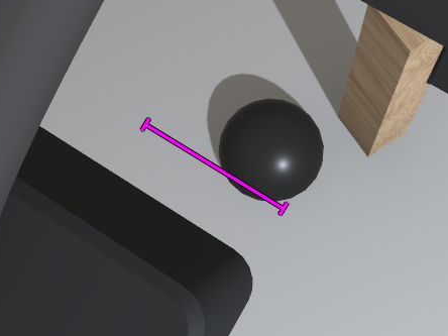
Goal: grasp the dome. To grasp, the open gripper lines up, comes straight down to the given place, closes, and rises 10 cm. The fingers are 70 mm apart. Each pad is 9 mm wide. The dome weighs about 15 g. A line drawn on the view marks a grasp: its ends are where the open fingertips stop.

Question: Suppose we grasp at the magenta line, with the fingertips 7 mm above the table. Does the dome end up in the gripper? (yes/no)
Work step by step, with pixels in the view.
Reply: Open fingertips: (145, 124) and (283, 208)
Way in: clear.
The fingers overlap it by 9 mm from their tips.
They only catch its edge, so the first finger pushes it aside.
Answer: no
